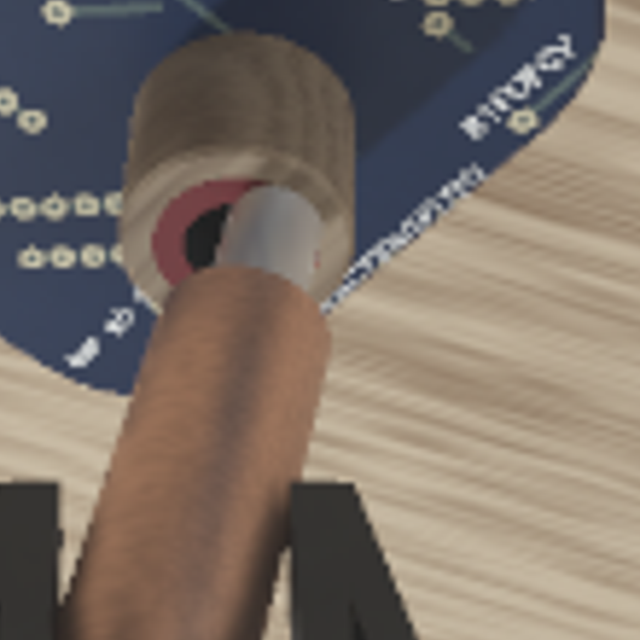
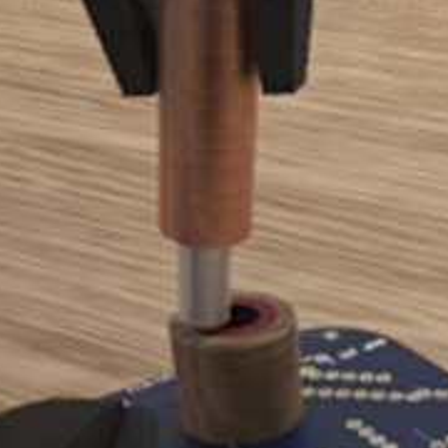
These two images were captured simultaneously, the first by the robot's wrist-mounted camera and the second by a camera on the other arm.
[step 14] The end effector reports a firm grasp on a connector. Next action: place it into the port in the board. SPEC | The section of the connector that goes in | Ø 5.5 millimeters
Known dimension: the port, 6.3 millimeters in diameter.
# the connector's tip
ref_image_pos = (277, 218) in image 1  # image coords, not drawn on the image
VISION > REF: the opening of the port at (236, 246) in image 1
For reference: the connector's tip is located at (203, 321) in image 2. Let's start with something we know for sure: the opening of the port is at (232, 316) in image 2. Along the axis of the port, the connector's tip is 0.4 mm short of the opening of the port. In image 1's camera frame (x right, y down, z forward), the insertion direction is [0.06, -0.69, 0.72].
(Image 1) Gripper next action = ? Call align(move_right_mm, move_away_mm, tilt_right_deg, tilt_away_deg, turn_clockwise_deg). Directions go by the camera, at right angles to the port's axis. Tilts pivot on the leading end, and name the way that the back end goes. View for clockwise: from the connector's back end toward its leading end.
align(-2.3, 2.5, 8, 1, 0)
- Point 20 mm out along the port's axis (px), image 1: (221, 483)
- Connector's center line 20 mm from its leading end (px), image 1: (213, 445)
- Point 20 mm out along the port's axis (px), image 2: (213, 136)
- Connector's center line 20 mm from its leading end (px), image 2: (207, 143)
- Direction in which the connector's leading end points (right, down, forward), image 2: [-0.10, 0.80, 0.59]
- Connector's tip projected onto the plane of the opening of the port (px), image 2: (203, 325)
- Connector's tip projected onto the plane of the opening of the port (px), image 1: (277, 213)
